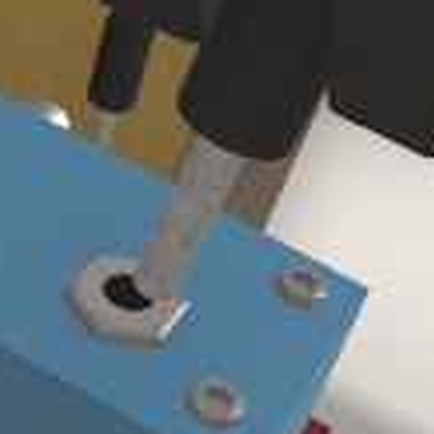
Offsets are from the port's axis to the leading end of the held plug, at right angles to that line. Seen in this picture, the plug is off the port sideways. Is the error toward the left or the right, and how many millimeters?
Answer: Toward the right, 2 mm

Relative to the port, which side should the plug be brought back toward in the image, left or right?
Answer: Left

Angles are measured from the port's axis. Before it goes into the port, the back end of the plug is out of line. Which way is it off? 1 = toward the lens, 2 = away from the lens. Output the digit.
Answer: 2

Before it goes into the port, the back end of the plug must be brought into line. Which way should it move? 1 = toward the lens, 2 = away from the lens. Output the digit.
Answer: 1

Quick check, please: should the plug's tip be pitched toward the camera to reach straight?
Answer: No

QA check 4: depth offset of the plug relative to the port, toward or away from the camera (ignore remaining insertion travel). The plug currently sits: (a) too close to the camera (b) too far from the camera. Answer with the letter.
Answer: a

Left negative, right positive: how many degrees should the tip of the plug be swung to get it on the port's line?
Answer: 6°

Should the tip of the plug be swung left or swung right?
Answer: It should be swung right.
